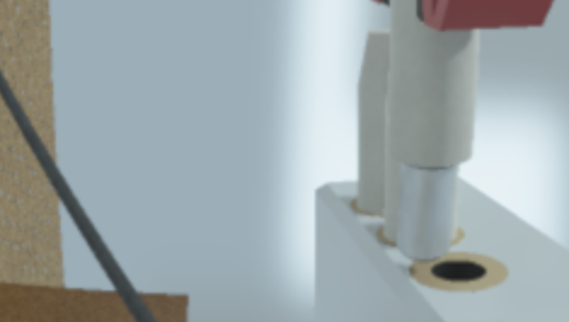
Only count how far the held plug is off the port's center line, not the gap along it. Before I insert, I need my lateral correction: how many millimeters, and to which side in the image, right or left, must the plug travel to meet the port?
3.8 mm, right

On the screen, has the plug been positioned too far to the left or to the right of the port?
It has been positioned too far to the left.

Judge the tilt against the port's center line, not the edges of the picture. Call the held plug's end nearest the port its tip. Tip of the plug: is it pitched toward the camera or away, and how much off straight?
Away, 4°

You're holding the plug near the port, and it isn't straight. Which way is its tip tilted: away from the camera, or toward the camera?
away

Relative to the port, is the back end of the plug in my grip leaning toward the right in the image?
Yes

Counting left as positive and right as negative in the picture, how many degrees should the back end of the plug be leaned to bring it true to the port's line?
2°
